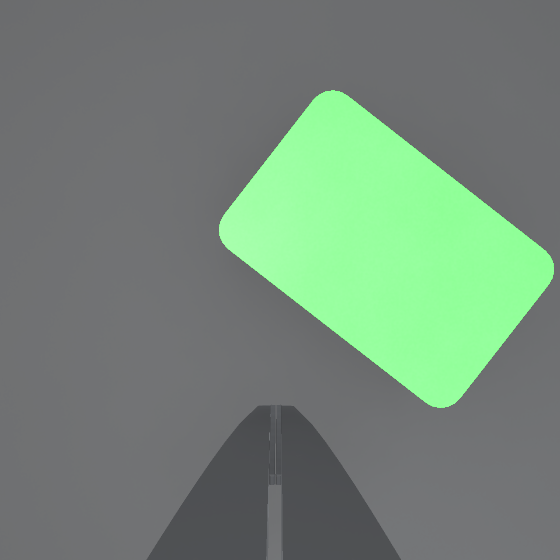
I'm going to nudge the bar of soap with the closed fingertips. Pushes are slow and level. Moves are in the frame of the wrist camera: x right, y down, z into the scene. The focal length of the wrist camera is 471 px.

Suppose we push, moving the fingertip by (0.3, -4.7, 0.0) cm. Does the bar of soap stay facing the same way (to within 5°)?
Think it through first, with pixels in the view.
The push goes from (275, 409) to (286, 235).
In the view, it goes mostly up.
The center of mass is at (377, 251).
The push's line passes left of the center of mass.
Pushing up, left of the center of mass, turns it clockwise.
Answer: No
